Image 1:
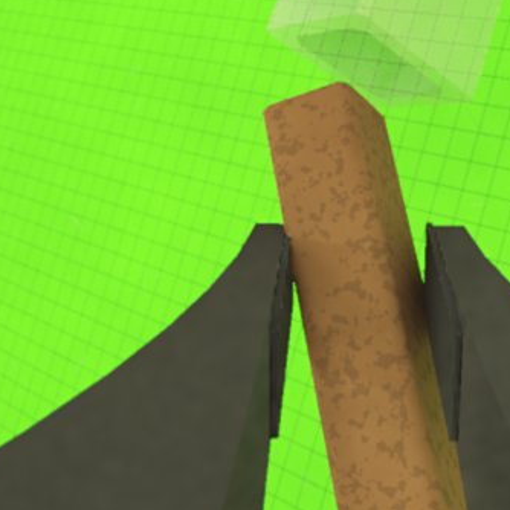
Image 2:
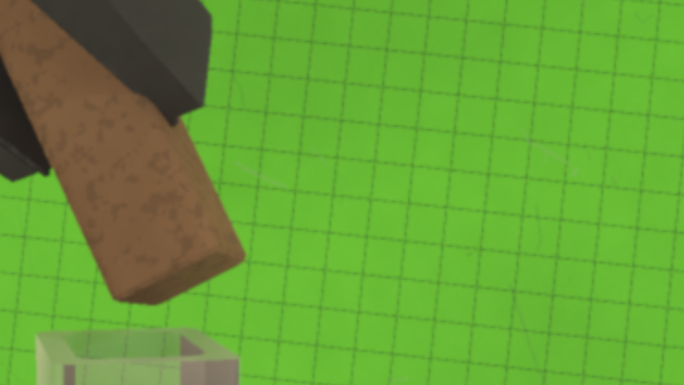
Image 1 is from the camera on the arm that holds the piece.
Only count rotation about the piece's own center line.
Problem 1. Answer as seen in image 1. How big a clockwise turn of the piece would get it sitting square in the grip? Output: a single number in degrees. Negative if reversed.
21
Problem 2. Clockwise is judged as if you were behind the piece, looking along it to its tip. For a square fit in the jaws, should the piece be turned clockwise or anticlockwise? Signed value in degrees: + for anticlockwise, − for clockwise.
-21
